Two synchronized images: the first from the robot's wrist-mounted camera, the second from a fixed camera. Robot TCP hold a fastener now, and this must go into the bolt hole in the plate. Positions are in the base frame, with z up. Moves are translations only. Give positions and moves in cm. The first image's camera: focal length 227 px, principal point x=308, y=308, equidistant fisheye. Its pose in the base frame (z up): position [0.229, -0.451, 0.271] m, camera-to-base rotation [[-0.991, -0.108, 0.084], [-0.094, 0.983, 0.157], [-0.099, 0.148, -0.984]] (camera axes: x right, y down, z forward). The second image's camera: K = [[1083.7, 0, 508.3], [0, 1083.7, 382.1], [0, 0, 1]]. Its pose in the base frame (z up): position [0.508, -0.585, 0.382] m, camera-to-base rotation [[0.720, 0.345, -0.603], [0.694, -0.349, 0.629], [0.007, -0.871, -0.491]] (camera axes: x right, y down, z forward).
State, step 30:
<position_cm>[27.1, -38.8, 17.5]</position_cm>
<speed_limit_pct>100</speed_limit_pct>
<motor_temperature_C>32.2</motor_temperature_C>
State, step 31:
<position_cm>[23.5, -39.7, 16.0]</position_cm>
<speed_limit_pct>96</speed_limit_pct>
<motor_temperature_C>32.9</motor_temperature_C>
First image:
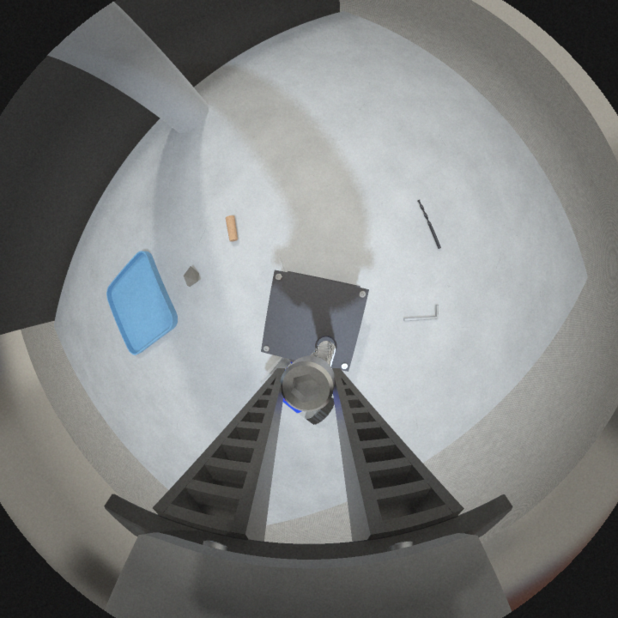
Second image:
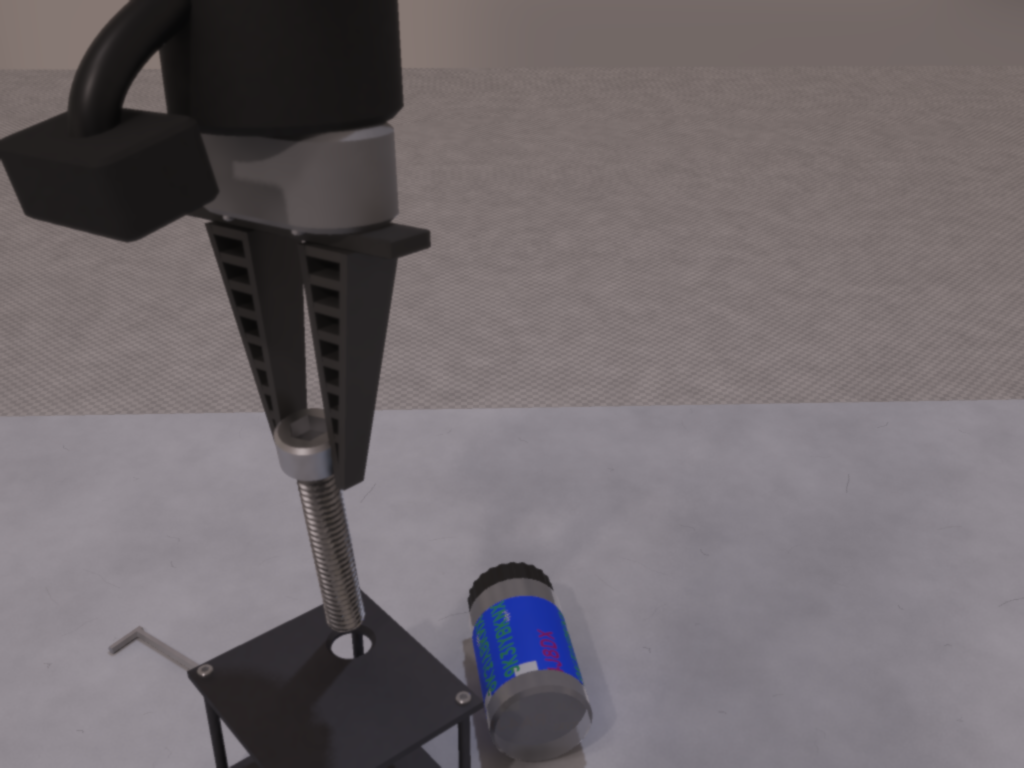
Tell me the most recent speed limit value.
96%
